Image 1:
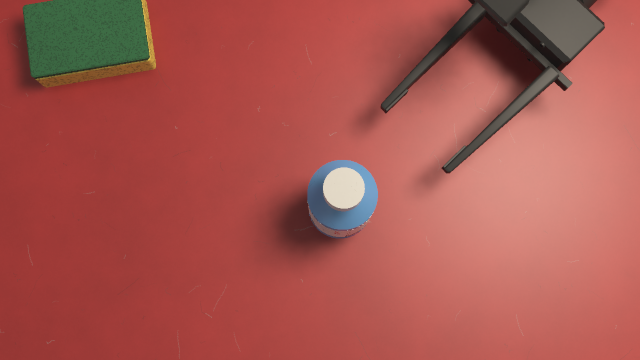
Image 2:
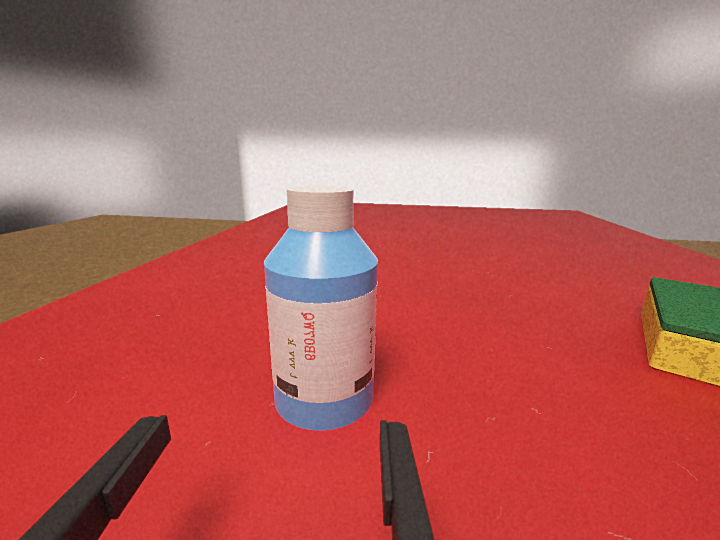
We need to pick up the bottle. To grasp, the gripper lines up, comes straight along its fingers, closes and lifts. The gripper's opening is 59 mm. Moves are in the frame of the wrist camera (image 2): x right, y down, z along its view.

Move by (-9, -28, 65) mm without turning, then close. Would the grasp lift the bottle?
No.
